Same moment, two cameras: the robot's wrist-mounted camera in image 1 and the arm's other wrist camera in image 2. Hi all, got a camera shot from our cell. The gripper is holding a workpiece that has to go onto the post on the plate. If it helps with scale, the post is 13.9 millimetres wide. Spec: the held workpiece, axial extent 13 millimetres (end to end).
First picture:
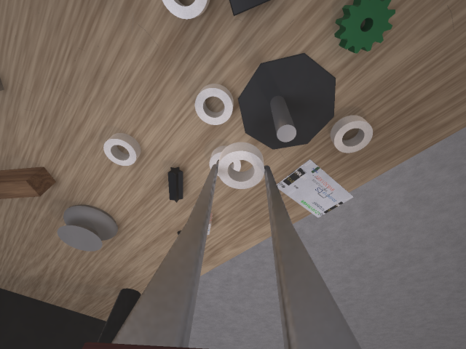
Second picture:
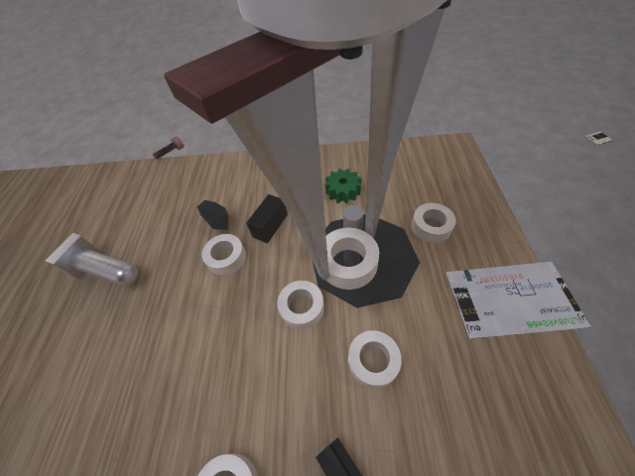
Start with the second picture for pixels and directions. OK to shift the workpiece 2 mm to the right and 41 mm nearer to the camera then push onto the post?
Not yet. That move goes the wrong way. Move the workpiece 2 mm to the right and 41 mm further from the camera. Then slide it straight on.
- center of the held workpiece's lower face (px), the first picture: [241, 161]
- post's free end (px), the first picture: [286, 133]
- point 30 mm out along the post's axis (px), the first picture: [293, 156]
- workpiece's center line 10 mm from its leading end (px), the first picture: [241, 168]
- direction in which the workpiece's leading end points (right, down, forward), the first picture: [0.04, -0.59, 0.80]
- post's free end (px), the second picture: [353, 212]
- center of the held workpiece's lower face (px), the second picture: [348, 263]
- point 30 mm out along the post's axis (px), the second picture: [354, 181]
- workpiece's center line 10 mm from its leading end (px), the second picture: [348, 254]
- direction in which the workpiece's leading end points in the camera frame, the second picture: [0.09, 0.59, 0.80]
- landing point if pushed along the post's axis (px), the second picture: [348, 264]
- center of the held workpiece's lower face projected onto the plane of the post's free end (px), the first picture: [241, 161]
